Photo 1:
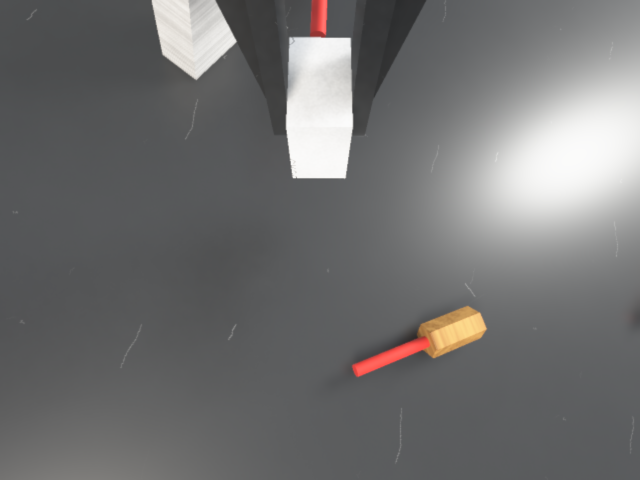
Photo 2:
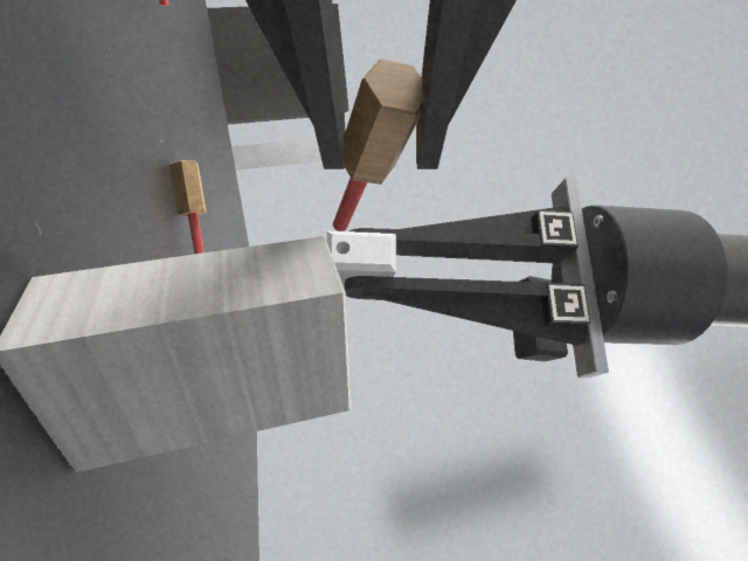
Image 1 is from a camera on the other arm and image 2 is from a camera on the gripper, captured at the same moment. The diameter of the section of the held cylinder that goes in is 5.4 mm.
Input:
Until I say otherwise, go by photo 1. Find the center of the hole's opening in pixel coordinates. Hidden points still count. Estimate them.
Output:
(320, 84)
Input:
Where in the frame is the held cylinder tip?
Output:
(317, 36)
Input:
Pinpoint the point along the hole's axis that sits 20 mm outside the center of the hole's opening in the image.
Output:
(320, 35)
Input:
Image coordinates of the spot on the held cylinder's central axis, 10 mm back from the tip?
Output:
(318, 10)
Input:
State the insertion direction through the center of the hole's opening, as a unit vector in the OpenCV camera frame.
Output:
[-0.01, 0.95, -0.31]
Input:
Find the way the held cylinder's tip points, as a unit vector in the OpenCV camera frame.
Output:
[-0.04, 0.99, -0.15]
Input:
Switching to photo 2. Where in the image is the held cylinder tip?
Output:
(340, 225)
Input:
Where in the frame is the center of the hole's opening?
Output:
(343, 247)
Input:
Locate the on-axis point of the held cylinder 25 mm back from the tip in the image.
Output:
(356, 186)
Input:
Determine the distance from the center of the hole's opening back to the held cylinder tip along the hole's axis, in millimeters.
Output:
22
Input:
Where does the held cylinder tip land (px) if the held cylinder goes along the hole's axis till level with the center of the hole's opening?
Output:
(338, 249)
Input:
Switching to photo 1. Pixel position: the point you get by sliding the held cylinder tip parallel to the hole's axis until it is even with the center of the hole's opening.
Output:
(317, 87)
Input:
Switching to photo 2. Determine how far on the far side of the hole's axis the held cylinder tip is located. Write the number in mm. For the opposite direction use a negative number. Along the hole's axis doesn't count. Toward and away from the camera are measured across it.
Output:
-1
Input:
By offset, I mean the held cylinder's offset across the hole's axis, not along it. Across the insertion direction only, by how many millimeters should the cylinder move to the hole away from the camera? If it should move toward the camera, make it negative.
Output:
+1 mm
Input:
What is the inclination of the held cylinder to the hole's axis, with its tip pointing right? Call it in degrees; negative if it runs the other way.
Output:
-10
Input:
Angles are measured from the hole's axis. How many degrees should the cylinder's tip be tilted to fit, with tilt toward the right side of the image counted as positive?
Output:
10°
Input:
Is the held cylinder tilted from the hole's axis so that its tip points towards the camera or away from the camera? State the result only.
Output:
Towards
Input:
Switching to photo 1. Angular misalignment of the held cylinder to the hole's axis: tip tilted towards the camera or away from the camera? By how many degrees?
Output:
10° away
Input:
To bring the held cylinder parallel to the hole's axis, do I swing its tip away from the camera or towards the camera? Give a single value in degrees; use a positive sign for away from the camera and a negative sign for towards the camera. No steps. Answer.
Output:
-10
